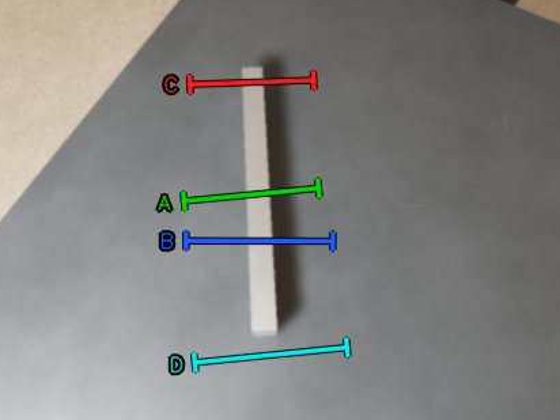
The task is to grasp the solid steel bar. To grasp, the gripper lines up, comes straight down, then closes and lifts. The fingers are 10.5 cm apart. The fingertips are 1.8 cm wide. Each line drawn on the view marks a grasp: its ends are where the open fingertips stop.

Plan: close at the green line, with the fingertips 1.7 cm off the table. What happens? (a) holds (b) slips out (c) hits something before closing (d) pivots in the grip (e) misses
a
